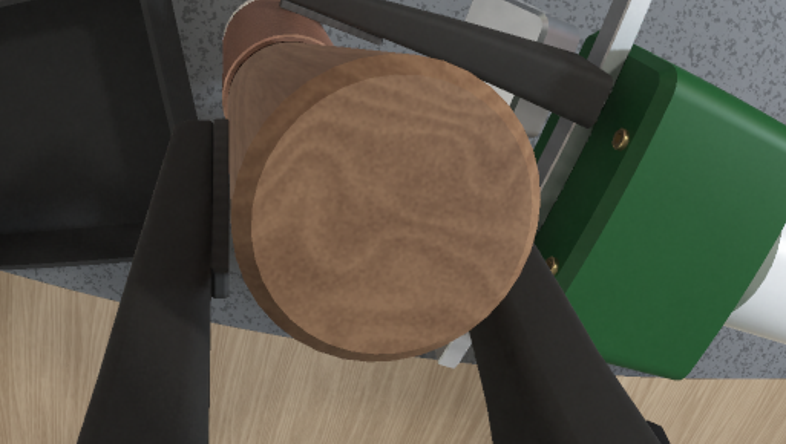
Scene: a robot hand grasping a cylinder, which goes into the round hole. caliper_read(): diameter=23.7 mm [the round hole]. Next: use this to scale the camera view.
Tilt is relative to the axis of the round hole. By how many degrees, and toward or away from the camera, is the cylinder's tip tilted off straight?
13 degrees, away from the camera.
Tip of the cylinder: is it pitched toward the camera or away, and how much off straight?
Away, 13°
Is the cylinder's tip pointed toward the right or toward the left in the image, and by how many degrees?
Toward the left, 4°
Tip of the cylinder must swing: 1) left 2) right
2
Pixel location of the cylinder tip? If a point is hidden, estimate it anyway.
(289, 104)
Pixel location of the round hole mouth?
(288, 99)
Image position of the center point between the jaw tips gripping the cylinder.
(318, 132)
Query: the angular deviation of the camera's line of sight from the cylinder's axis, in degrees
8°
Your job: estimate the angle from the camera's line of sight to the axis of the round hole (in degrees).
20°
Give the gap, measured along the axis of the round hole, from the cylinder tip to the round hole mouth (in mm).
5.3 mm
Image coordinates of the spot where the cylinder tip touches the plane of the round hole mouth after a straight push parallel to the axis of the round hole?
(287, 95)
